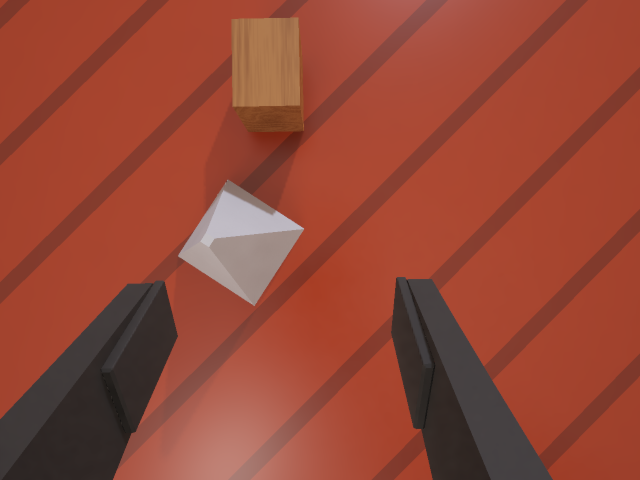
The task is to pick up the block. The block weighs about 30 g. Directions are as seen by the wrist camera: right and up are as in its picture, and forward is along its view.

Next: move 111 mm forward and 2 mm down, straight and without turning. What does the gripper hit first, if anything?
The plastic pyramid
